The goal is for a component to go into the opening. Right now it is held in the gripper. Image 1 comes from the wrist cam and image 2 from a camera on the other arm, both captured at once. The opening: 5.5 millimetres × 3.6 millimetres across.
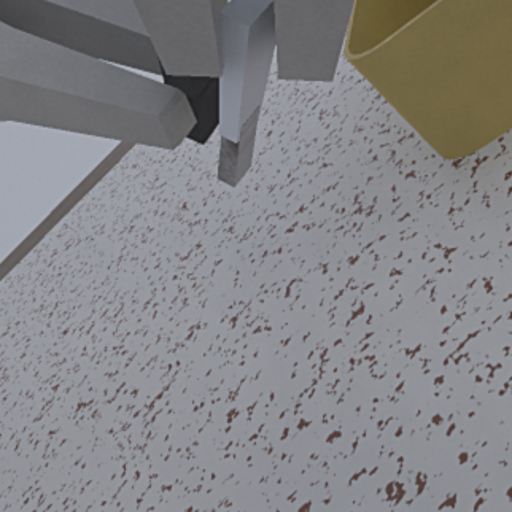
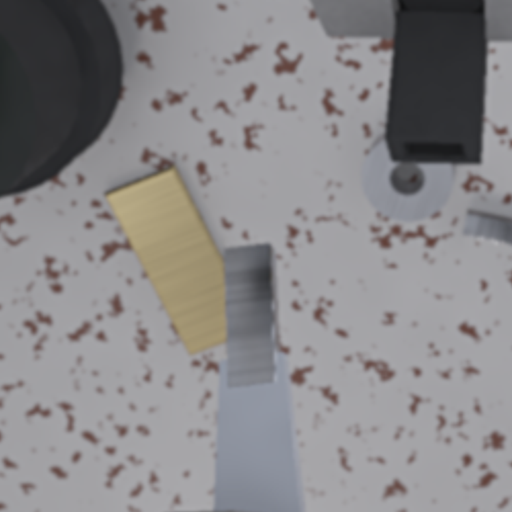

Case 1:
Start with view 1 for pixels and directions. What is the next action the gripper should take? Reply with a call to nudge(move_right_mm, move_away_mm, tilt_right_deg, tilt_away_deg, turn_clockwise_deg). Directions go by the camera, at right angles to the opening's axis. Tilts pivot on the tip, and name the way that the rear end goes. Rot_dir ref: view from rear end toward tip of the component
nudge(-4.2, 32.1, -9, -4, -1)

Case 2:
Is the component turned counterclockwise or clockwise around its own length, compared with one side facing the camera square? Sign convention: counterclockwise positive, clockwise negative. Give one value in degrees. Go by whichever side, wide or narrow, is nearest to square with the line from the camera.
-26.3

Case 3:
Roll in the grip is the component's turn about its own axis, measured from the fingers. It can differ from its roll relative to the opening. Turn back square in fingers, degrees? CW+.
-26.0°

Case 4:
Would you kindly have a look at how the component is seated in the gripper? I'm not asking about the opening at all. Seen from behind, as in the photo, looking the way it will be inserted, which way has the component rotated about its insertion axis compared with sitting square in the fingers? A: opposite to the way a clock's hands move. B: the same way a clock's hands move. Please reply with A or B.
B
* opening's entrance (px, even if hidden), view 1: [183, 32]
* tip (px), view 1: [234, 172]
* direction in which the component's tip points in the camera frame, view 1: [-0.14, 0.64, 0.75]
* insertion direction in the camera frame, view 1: [0.00, 0.57, 0.82]
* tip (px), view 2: [250, 248]
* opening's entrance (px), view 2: [434, 150]
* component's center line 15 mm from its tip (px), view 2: [255, 386]
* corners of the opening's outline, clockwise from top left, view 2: [403, 143], [462, 144], [464, 158], [406, 157]
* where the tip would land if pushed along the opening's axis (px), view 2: [253, 222]
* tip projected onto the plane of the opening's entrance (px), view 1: [235, 182]

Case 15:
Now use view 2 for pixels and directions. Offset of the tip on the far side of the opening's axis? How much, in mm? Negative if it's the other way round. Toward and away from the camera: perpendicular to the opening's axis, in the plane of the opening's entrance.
27.3

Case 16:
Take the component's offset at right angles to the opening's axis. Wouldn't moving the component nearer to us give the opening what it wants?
Yes
